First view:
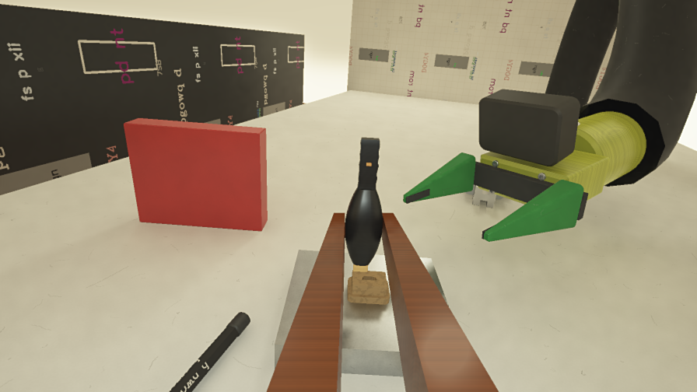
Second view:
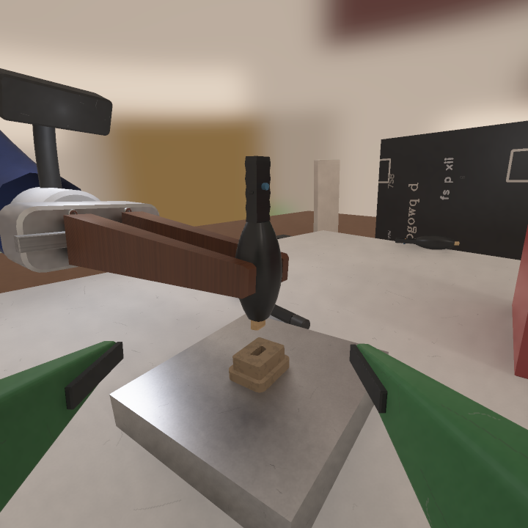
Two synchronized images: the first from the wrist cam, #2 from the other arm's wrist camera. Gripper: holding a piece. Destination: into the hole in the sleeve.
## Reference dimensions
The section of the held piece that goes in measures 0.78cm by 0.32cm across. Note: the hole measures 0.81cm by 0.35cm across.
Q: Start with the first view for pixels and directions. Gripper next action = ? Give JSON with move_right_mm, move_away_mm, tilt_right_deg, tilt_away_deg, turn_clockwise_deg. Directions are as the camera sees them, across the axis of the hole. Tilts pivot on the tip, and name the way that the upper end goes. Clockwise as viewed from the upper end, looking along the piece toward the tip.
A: {"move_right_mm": 5.4, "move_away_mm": 4.5, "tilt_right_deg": 1, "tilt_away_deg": -2, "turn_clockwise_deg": 0}
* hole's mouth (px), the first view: (369, 278)
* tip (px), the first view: (360, 270)
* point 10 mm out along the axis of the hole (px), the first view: (371, 262)
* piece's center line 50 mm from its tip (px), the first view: (367, 180)
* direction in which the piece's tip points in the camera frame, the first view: [-0.06, 0.93, 0.35]
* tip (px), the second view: (258, 327)
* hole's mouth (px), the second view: (259, 350)
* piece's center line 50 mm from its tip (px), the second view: (258, 211)
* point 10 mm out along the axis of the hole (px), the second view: (257, 329)
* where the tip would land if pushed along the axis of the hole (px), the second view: (259, 342)
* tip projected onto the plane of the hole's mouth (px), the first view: (359, 281)
